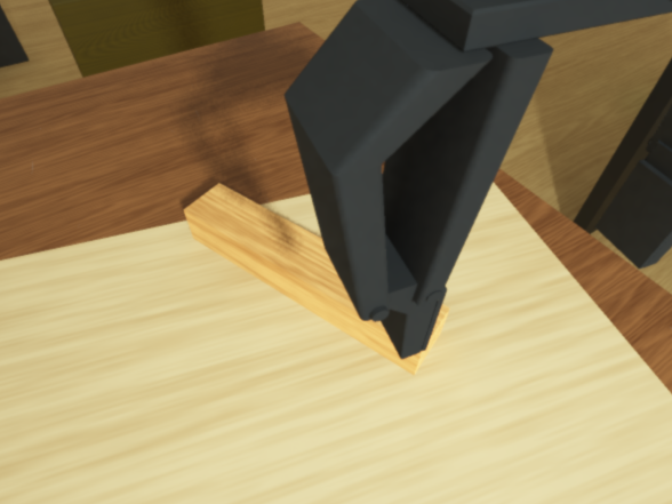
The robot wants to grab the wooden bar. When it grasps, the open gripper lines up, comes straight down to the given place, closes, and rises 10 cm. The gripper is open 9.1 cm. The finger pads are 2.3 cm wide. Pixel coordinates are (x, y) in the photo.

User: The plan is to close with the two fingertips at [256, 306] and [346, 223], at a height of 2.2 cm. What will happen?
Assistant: It's held firmly, and lifts cleanly.
